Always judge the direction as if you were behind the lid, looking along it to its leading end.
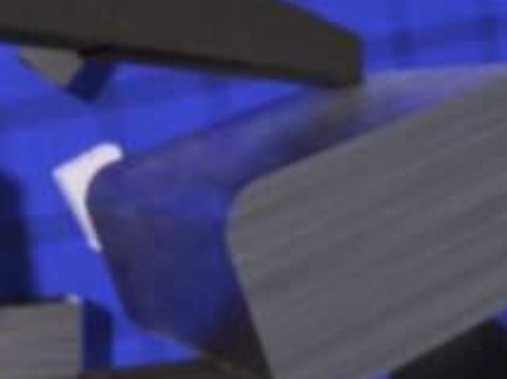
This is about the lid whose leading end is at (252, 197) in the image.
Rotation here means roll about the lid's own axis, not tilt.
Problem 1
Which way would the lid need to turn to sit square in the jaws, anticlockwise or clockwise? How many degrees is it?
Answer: clockwise, 22°
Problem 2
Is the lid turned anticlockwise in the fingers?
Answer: yes
